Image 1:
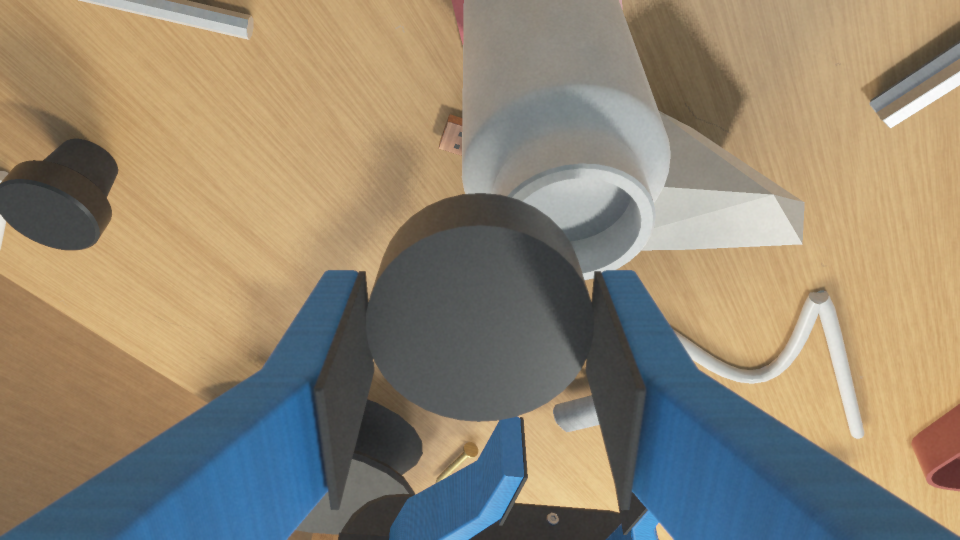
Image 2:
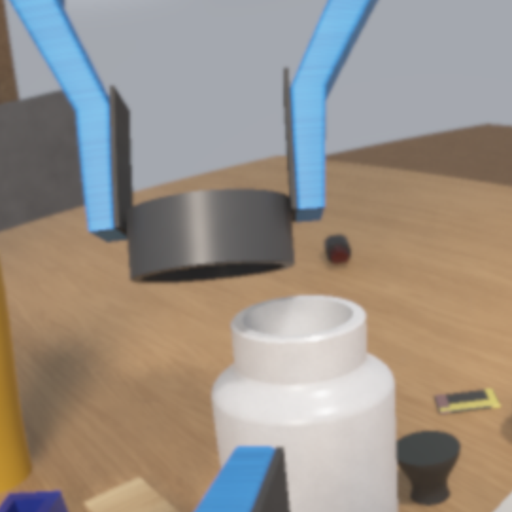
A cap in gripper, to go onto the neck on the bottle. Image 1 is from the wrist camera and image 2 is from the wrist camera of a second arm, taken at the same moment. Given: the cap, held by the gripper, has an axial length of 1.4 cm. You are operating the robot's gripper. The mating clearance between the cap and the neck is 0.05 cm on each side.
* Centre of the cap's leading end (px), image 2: (212, 273)
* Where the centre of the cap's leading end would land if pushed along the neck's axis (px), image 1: (479, 240)
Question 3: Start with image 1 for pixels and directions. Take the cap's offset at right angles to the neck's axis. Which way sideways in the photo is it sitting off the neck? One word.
left
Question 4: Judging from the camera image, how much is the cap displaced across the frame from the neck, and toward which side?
17.9 mm toward the left
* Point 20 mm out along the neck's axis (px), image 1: (587, 313)
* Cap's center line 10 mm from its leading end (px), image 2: (209, 226)
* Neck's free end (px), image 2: (297, 315)
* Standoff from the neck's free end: 12.1 mm
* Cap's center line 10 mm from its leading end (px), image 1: (479, 316)
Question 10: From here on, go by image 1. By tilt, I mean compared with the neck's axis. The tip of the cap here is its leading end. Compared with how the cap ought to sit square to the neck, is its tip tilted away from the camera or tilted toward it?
Away from the camera
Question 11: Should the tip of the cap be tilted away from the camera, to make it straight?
No
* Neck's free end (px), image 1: (574, 230)
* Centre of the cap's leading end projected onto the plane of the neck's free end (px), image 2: (217, 326)
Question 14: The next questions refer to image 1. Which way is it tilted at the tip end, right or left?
left
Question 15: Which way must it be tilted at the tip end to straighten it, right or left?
right
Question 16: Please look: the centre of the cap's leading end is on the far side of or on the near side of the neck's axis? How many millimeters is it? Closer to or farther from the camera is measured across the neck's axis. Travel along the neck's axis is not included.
Far side, 0.3 mm
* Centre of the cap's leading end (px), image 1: (479, 288)
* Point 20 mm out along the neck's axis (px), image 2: (292, 227)
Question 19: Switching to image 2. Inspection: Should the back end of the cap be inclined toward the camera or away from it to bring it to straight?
The back end should be inclined 21° toward the camera.
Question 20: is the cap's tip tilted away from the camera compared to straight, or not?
no
